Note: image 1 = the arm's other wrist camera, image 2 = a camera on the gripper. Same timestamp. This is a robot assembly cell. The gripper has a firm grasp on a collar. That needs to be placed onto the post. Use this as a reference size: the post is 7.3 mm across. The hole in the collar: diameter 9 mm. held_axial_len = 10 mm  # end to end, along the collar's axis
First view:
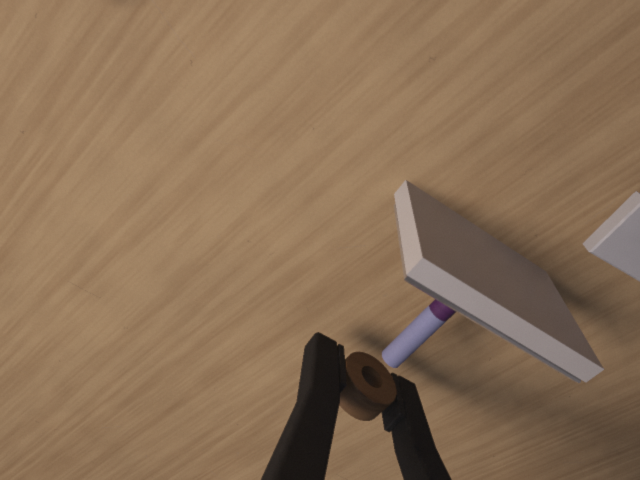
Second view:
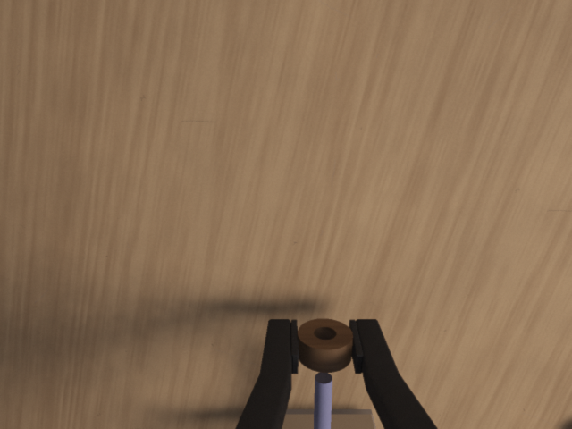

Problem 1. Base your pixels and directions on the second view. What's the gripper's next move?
It's lined up and straight, so slide it straight on.
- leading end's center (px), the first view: (372, 376)
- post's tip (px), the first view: (390, 359)
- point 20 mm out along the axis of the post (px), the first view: (356, 391)
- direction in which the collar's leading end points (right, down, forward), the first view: [0.54, -0.71, -0.46]
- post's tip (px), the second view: (323, 377)
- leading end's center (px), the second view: (324, 355)
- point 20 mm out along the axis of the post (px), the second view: (324, 335)
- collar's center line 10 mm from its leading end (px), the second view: (325, 334)
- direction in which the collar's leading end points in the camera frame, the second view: [0.00, 0.95, 0.31]
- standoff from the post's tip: 10.6 mm
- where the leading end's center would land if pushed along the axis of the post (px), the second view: (323, 377)
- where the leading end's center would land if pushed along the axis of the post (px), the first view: (390, 358)
